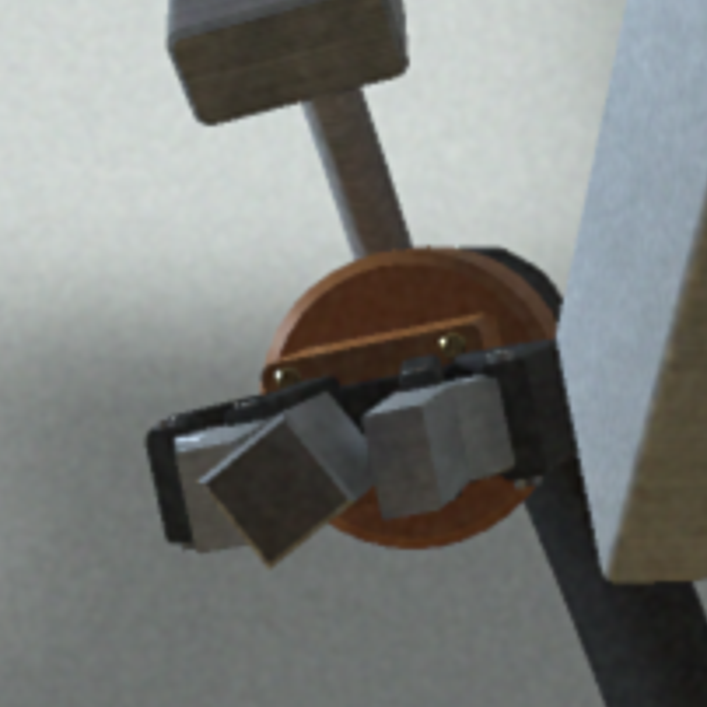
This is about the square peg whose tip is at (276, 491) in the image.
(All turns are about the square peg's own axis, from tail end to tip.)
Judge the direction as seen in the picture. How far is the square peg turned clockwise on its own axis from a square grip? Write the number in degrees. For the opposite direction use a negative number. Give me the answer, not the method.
-28
